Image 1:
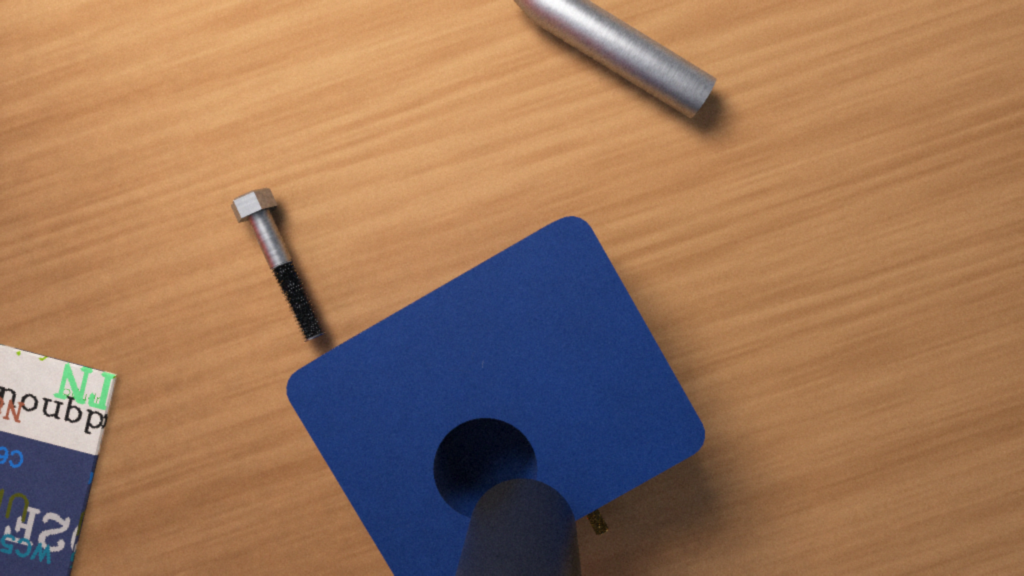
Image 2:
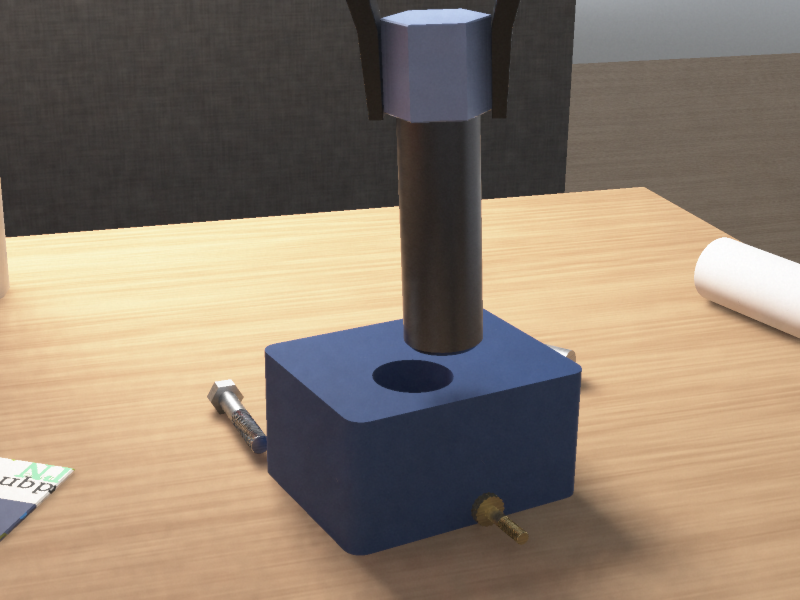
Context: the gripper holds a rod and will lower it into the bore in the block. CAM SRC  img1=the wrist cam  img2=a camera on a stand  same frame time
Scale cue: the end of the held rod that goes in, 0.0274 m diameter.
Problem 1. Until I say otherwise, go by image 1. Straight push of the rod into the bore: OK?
Not yet. Swing the rod's rear end 3° to the right, pivoting on its leading end. Move the rod 10.5 mm to the left and 9.8 mm nearer to the camera. Then slide it straight in.
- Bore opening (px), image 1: [485, 469]
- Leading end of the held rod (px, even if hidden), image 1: [523, 528]
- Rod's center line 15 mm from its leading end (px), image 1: [521, 552]
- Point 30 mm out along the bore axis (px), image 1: [481, 507]
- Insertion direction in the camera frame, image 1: [0.00, -0.06, 1.00]
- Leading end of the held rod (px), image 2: [443, 342]
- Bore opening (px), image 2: [412, 375]
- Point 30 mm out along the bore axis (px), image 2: [414, 297]
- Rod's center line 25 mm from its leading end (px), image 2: [441, 274]
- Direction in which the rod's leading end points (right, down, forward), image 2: [0.03, 0.94, 0.35]
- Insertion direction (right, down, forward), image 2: [-0.01, 0.94, 0.35]
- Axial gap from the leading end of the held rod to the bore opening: 17.1 mm
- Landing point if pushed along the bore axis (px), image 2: [442, 388]
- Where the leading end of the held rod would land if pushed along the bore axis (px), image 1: [521, 504]
